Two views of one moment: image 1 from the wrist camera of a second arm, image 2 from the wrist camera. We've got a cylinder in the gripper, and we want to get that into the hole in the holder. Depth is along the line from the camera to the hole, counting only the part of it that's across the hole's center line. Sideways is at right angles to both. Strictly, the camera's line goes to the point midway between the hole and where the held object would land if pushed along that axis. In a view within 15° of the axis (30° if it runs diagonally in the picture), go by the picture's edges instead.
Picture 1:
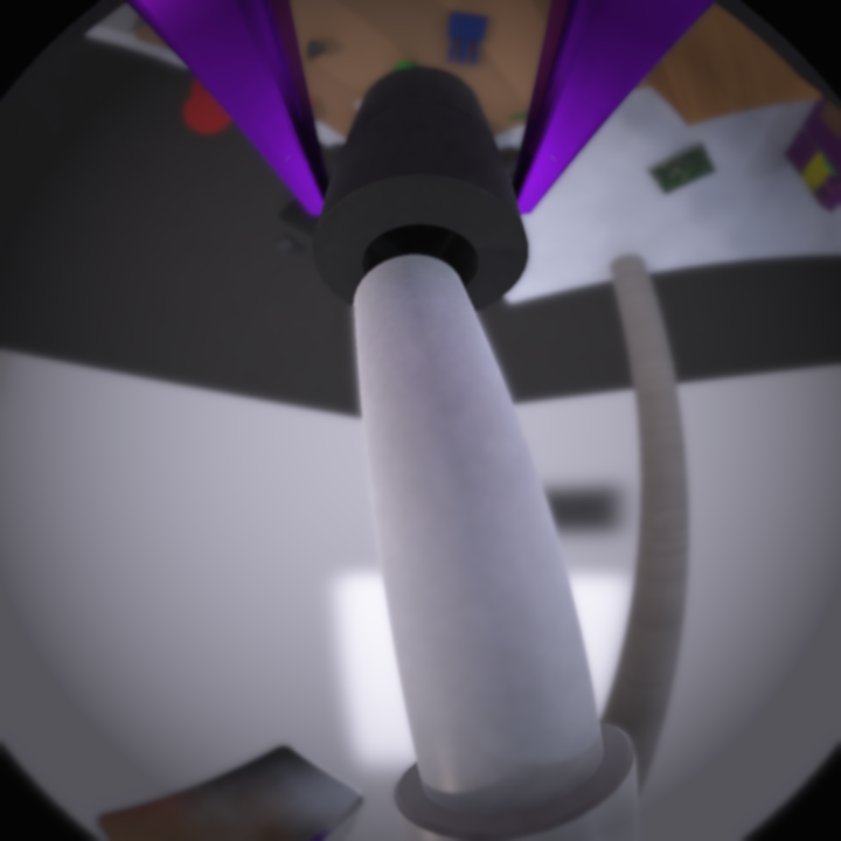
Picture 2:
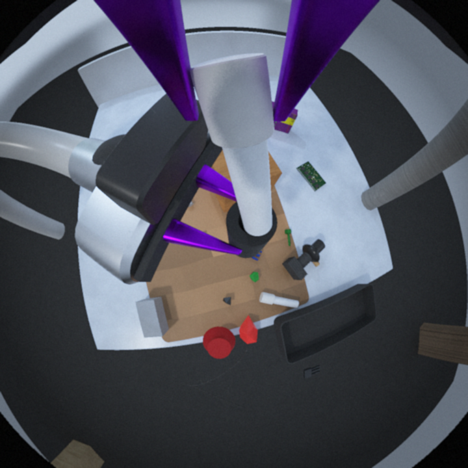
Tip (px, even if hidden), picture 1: (408, 296)
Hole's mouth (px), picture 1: (420, 266)
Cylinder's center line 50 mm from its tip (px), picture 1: (503, 720)
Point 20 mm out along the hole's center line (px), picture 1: (420, 408)
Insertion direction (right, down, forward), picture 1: [0.00, -0.97, 0.26]
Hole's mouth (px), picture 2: (252, 220)
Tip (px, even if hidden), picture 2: (258, 225)
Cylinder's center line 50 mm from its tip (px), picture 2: (244, 145)
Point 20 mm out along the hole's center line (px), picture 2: (256, 206)
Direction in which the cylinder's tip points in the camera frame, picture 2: [0.19, 0.50, 0.84]
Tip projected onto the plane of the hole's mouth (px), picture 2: (257, 226)
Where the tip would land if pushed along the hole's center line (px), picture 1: (408, 284)
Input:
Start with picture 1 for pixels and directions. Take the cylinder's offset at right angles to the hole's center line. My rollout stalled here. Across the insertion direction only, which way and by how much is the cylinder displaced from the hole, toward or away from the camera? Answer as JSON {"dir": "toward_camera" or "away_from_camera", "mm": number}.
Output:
{"dir": "away_from_camera", "mm": 4}
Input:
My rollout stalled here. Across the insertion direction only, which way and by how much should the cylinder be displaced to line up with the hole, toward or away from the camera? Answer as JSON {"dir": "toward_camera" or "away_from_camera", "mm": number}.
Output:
{"dir": "toward_camera", "mm": 4}
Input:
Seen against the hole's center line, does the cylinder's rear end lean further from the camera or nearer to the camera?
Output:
Nearer
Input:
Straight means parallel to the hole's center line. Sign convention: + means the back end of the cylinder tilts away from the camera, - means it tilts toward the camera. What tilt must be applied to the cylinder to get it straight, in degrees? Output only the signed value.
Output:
+17
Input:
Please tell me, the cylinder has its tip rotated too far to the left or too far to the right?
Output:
Too far to the left.
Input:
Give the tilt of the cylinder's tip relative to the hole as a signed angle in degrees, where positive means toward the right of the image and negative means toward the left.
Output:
-9°
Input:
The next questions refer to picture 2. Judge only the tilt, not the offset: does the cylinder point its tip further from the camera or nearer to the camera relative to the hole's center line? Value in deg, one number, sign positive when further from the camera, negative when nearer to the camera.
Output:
-11
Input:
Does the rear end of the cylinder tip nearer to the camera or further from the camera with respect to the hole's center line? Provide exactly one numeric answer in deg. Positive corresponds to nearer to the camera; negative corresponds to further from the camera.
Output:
-11
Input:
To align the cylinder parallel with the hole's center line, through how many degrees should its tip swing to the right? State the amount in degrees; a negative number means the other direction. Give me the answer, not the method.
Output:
-16
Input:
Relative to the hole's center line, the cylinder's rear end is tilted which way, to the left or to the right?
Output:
Left
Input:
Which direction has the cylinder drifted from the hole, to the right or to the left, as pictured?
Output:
It has drifted to the right.
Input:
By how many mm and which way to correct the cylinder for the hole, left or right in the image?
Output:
4 mm left
